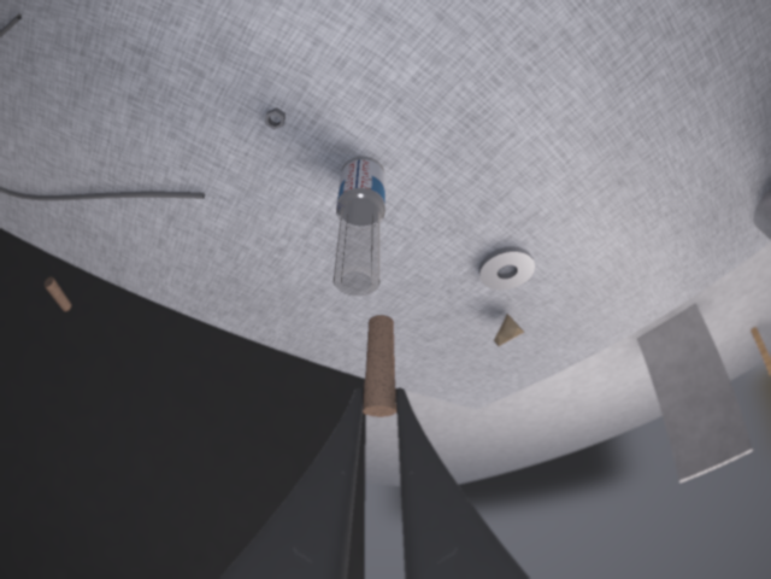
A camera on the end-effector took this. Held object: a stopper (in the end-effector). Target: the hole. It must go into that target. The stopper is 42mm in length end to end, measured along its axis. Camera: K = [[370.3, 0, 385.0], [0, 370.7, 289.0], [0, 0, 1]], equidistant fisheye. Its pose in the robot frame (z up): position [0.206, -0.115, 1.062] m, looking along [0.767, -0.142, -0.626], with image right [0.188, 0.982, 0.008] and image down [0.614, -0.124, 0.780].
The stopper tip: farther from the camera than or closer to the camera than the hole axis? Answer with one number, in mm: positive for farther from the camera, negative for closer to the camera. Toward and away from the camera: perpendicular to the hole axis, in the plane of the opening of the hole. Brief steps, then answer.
Tip at (381, 322), hole at (356, 281)
Gap along the axis ≈ 7.4 mm
Pushed straight in, it lands at (381, 308)
Its miss has a component of 25.8 px farther from the camera
Scale that way ≈ 1.42 px/mm
Offset = 25.8 / 1.42 = 18.2 mm
=> 18.2
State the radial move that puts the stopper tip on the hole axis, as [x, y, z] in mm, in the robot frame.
[-20.3, -6.3, 0.0]
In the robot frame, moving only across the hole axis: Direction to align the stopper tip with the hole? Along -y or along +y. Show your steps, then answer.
Move right ≈ -10.9 mm, along [0.24, 0.97, 0.00]
Move farther from the camera ≈ -18.2 mm, along [0.97, -0.24, 0.00]
y: -10.9 × 0.97 + -18.2 × -0.24 = -6.2 mm
=> -y
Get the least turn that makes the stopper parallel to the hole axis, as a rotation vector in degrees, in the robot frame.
[-1, 0, 0]
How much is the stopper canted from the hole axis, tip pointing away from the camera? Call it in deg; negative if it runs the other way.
0
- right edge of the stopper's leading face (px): (393, 322)
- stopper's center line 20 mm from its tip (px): (380, 362)
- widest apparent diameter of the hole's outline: 31 px
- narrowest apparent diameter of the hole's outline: 20 px
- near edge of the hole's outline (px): (356, 271)
